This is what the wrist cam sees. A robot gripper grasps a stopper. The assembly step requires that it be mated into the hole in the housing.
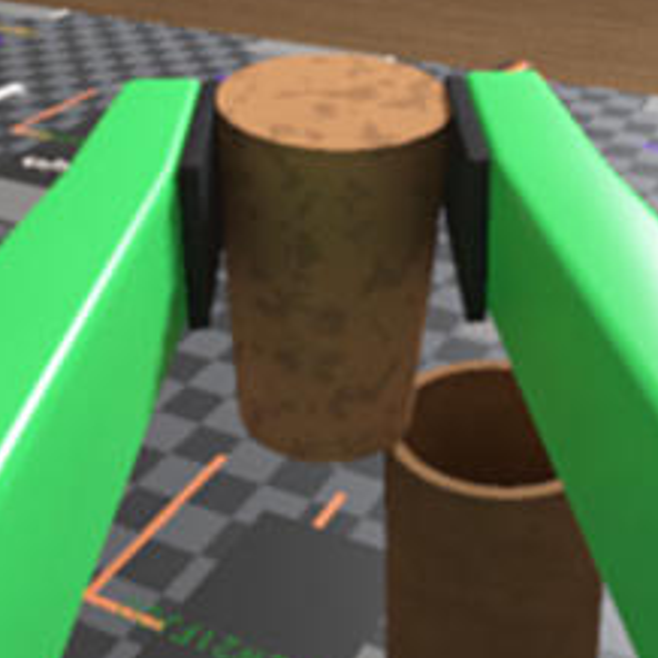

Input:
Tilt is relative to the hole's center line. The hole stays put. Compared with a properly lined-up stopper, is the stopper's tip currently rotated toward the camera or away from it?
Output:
The tip is rotated 3° away from the camera.
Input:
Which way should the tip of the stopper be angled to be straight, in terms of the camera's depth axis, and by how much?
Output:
Toward the camera, 3°
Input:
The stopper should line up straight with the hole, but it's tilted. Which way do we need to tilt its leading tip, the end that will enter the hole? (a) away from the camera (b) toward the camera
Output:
b
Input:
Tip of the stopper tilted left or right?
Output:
Left
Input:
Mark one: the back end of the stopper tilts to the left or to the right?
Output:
right
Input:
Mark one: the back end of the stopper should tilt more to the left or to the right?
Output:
left
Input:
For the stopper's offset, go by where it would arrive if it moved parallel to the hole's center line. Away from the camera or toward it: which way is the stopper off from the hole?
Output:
away
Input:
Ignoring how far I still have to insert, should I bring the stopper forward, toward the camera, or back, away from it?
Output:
I should bring it forward.
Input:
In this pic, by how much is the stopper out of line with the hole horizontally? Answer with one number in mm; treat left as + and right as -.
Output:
+20.0 mm
